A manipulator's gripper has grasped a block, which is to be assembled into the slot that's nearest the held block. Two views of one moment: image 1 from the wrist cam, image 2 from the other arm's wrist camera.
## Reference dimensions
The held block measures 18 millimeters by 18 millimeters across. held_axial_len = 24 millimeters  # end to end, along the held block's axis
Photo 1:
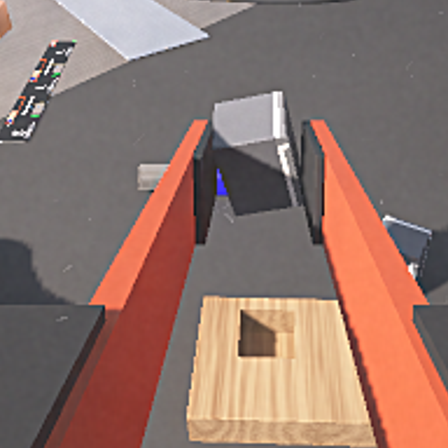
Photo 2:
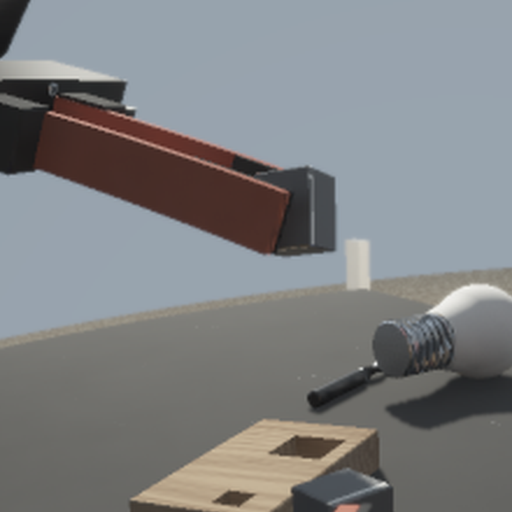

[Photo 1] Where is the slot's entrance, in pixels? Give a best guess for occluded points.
(267, 332)
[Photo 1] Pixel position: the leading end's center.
(269, 187)
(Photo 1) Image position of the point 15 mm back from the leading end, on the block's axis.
(256, 145)
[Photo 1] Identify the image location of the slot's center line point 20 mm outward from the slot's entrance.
(267, 292)
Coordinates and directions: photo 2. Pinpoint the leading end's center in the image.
(296, 251)
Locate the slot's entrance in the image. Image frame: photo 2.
(306, 447)
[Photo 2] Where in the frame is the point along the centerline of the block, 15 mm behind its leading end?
(295, 202)
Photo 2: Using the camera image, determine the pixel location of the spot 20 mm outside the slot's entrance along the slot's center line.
(303, 386)
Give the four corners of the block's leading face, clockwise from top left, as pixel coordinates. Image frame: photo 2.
(256, 251), (309, 245), (334, 251), (284, 257)
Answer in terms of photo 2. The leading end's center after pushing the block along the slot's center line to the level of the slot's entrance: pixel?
(306, 447)
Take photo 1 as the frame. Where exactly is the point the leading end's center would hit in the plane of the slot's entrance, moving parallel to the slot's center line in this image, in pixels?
(267, 332)
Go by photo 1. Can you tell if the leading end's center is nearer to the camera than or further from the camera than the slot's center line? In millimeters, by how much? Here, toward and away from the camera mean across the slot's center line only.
0 mm
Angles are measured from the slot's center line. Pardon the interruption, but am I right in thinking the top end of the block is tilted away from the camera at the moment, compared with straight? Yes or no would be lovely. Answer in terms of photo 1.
No
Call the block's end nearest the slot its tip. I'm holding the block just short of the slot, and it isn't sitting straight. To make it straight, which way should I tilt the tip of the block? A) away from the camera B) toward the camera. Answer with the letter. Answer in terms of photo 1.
B
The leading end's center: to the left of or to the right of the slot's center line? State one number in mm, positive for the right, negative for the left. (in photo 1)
0
